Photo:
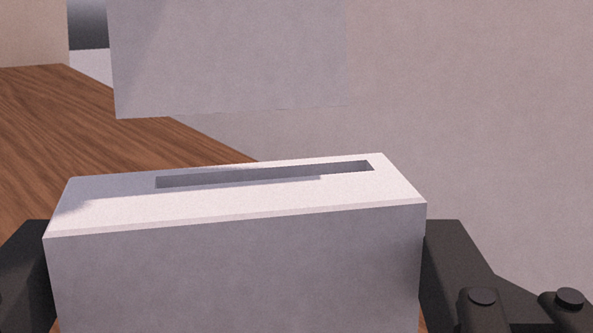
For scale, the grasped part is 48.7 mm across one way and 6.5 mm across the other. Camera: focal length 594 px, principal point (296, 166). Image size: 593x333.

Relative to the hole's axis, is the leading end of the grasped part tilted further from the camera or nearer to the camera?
nearer
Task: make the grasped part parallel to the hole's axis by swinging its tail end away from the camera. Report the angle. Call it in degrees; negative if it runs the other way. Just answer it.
-15
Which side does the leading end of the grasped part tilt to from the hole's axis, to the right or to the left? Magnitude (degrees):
right, 1°
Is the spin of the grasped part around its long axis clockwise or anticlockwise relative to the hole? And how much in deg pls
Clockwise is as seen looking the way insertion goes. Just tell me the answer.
0°
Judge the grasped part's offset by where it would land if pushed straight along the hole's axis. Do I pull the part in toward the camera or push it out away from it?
Push it out away from the camera, 1 mm.
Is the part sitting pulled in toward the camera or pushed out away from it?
Pulled in toward the camera, 1 mm.
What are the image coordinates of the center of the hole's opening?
(266, 173)
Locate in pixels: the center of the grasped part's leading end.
(235, 112)
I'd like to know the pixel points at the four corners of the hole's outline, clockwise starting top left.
(155, 176), (366, 159), (375, 170), (154, 188)
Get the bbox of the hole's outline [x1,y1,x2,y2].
[154, 159, 375, 188]
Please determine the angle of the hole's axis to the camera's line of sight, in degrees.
68°
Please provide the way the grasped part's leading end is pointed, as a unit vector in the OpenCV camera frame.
[0.05, 0.99, 0.11]
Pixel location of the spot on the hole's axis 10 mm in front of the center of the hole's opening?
(264, 131)
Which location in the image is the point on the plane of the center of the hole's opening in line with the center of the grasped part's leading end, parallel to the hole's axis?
(238, 176)
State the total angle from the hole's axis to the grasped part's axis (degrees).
15°
